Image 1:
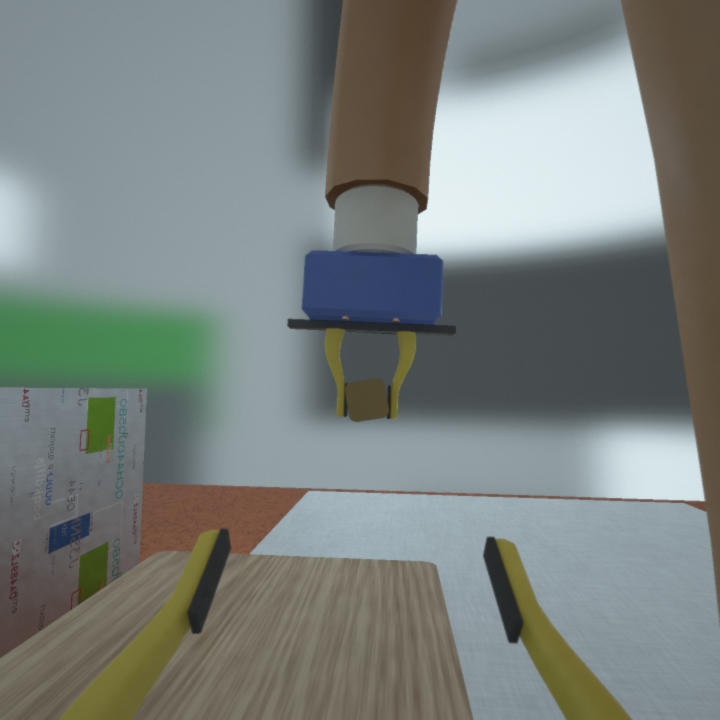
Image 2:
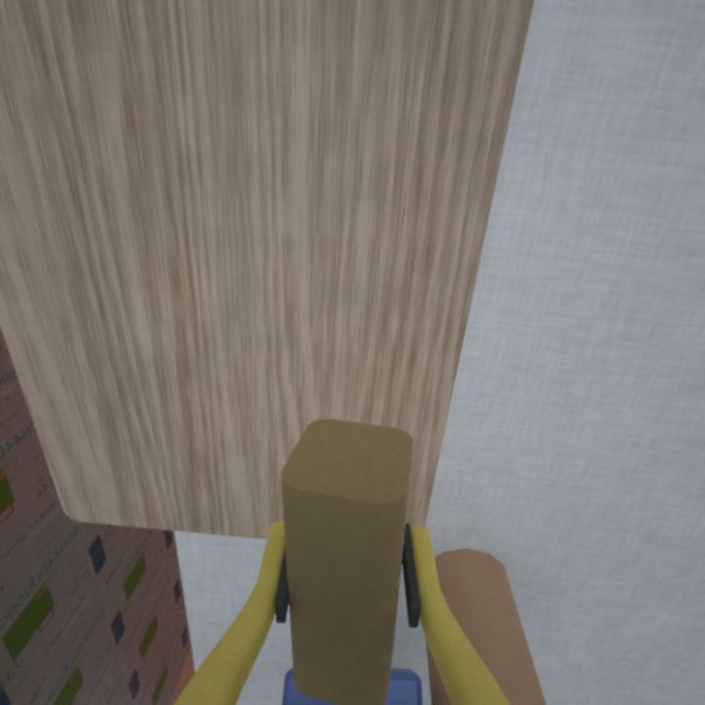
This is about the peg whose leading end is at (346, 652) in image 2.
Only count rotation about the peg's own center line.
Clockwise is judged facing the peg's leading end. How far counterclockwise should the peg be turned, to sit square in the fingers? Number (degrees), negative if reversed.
-12
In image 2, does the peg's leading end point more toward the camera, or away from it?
away
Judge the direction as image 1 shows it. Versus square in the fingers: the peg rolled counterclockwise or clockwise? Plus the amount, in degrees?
12 deg counterclockwise
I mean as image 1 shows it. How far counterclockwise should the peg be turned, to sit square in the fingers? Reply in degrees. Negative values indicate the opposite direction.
-12
